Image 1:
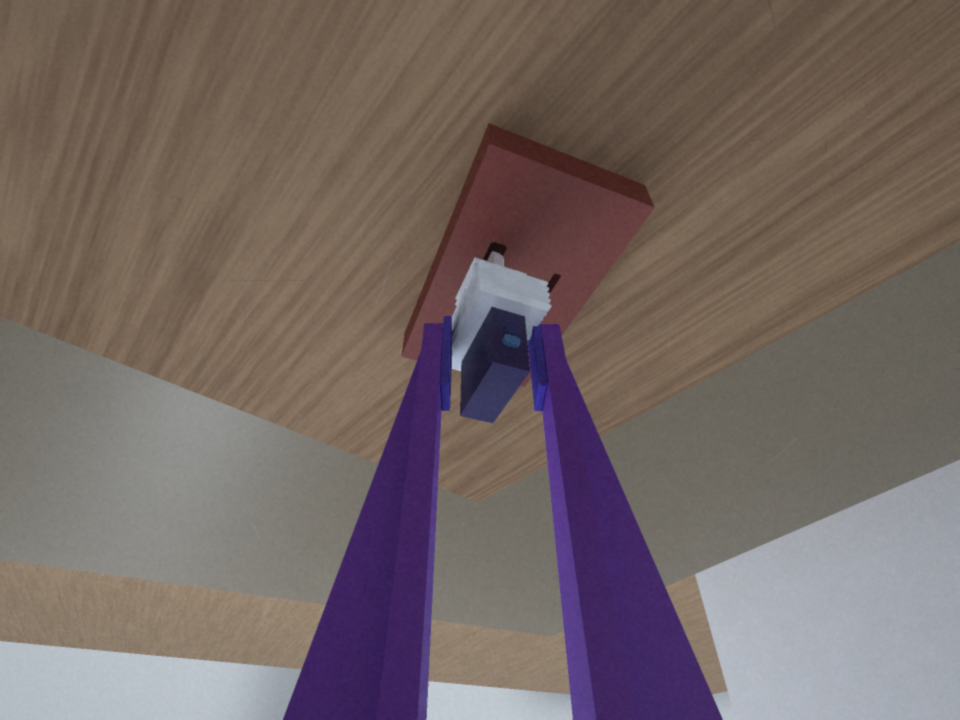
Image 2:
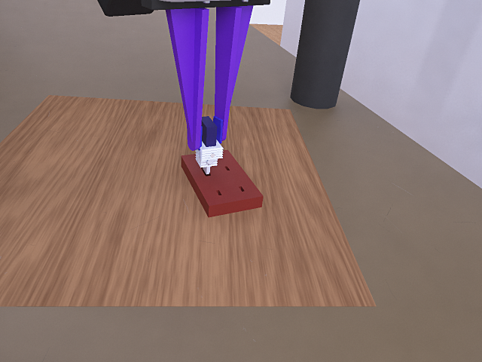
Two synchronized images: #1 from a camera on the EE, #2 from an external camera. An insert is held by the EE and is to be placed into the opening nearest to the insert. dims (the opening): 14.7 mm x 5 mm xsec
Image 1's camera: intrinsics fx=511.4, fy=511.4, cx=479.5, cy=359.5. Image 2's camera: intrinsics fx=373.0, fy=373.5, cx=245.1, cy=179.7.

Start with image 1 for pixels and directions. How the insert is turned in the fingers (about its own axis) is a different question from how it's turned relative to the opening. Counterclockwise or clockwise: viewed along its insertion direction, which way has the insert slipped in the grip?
It has slipped clockwise in the grip.
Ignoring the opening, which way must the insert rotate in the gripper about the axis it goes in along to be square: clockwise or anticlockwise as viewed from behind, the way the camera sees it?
anticlockwise
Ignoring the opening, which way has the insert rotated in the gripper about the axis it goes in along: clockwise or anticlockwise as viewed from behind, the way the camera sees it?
clockwise
